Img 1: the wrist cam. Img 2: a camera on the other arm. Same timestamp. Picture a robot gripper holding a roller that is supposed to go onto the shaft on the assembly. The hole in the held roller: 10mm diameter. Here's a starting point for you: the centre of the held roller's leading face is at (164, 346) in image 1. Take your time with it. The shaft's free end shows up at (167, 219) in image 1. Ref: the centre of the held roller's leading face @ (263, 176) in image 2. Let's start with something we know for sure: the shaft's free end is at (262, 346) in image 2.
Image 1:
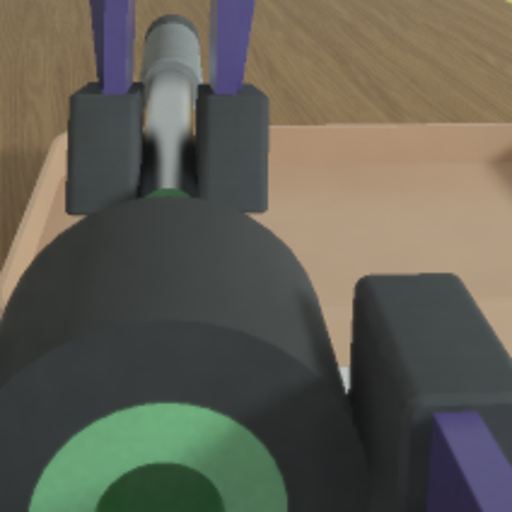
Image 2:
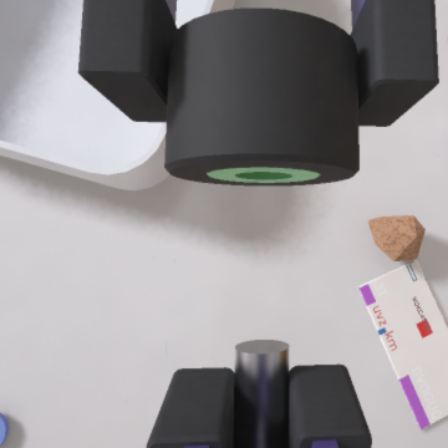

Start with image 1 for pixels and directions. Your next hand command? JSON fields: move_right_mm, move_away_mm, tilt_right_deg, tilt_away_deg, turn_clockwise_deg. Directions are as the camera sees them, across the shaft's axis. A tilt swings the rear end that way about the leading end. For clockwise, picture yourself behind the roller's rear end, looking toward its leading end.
{"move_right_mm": 0.0, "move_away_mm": 0.0, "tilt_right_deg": 0, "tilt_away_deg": 0, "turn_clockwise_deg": 0}

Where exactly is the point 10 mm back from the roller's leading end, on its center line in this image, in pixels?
(162, 415)

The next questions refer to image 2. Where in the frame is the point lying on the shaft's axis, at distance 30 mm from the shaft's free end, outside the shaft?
(264, 163)

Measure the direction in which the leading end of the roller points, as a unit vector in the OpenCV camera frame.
[0.00, 0.99, -0.14]

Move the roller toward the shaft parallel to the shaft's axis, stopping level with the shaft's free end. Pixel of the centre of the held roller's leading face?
(262, 346)

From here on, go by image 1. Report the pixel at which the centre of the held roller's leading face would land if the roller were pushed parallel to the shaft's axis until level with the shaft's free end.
(167, 219)
